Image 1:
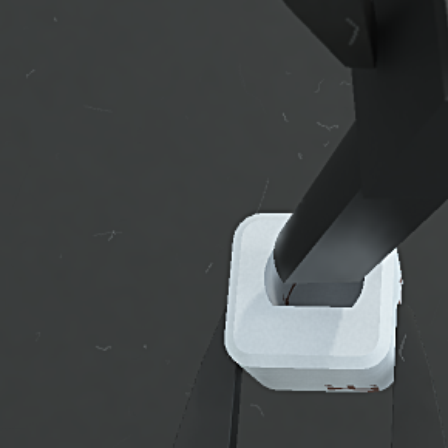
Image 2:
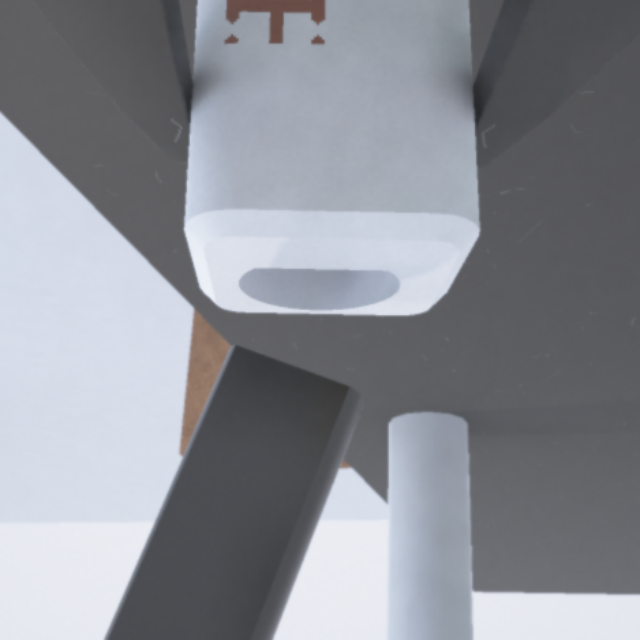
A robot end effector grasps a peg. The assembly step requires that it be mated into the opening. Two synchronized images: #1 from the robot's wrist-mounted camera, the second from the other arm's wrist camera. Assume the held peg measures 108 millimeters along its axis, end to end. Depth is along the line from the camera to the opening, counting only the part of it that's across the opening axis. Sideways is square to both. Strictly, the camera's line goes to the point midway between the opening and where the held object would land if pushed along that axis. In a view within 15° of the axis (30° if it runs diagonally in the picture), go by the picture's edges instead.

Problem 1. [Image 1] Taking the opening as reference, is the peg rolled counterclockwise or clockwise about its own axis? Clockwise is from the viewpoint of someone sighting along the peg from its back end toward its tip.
counterclockwise
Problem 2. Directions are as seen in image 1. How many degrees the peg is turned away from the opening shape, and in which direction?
8° counterclockwise
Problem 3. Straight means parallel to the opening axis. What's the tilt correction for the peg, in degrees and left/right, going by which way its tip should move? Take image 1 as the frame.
19° right
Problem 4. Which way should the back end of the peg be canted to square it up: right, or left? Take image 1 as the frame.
It should be canted left.
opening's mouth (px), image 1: (314, 276)
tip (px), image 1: (320, 256)
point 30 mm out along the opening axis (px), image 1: (293, 234)
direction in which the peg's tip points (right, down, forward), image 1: [-0.35, 0.28, 0.89]
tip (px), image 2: (296, 376)
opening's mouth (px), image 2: (319, 286)
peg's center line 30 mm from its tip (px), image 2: (208, 592)
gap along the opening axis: 12.6 mm
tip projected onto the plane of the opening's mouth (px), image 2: (298, 287)
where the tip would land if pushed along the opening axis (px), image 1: (327, 272)
